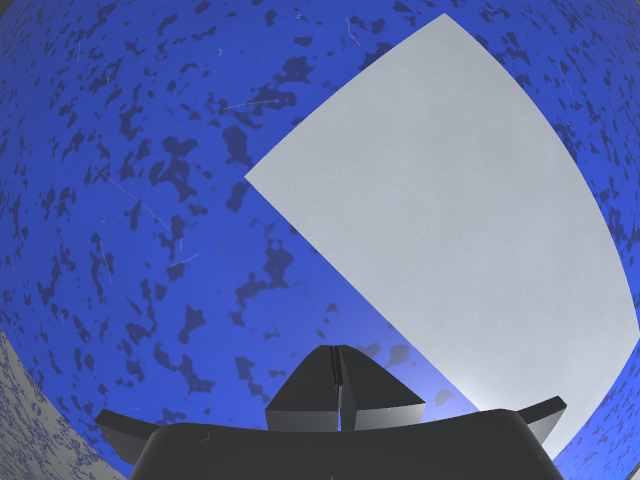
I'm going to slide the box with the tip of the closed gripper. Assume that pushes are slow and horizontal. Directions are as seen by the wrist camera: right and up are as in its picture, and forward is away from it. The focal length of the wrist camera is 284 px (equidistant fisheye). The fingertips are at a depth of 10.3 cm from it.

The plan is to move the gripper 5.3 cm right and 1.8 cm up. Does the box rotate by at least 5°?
No
